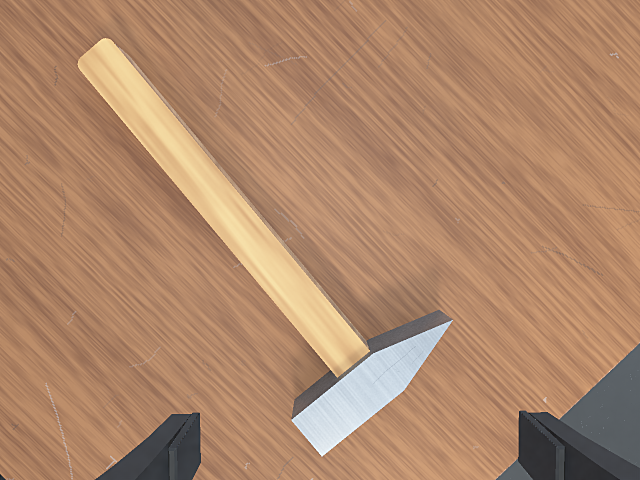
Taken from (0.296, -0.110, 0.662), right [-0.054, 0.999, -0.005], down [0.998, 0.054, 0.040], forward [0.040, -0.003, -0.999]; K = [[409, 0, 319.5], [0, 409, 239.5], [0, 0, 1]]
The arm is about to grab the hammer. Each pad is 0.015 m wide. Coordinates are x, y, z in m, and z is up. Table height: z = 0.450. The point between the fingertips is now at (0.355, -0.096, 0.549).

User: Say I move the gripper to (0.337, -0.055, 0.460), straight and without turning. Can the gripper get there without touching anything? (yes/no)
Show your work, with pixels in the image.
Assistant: Path of the gripper's tip: (359, 436) to (427, 313)
Height above the table: 0.099 m to 0.010 m
After 0.092 m, a finger hits the hammer at (328, 304).
Answer: no
